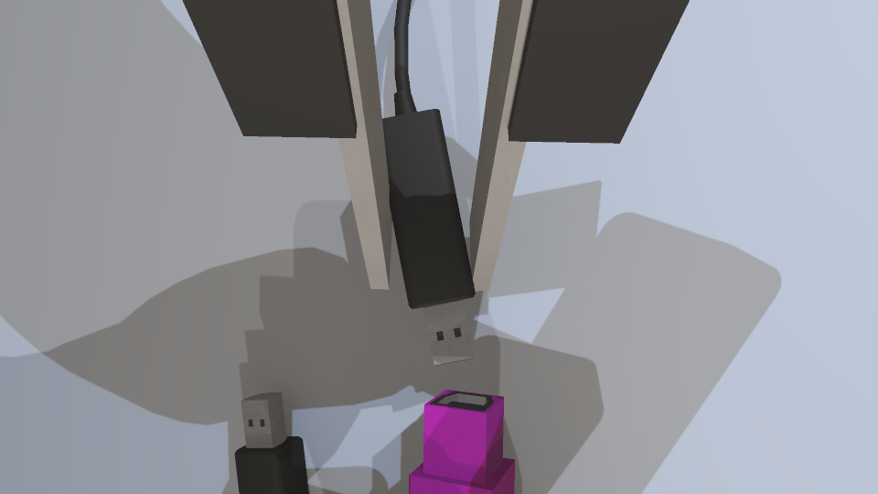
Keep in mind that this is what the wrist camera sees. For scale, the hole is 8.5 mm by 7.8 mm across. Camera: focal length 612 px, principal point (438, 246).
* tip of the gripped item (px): (453, 360)
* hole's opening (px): (465, 400)
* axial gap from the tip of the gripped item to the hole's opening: 6.2 mm
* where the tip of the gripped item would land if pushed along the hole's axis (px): (453, 390)
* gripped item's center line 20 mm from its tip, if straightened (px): (455, 261)
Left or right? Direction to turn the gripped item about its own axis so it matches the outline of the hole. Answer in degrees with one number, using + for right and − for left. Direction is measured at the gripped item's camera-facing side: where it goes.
-23
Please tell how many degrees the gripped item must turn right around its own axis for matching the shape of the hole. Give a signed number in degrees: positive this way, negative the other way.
-23
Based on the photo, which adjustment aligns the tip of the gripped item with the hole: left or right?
right
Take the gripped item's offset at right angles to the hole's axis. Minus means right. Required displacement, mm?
-2.4 mm
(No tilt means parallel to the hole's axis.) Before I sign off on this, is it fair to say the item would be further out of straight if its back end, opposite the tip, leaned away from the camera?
Yes
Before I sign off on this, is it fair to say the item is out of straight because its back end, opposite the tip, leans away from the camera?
Yes
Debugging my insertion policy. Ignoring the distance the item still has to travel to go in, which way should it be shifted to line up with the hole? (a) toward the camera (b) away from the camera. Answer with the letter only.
a
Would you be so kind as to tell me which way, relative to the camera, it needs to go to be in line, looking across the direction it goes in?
Toward the camera
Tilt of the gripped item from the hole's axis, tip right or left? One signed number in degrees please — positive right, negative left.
12
